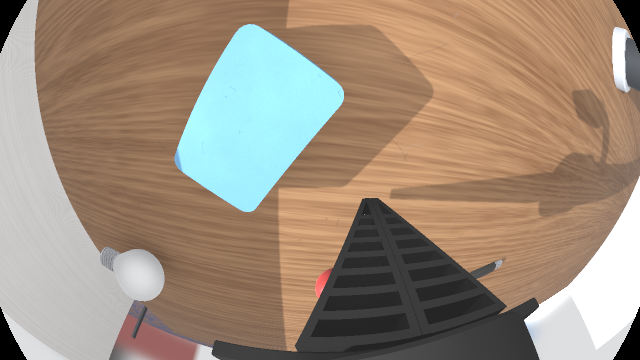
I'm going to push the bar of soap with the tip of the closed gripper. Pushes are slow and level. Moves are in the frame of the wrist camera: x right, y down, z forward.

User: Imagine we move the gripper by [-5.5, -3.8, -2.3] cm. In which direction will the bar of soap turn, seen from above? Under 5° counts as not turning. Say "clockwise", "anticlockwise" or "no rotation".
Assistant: no rotation
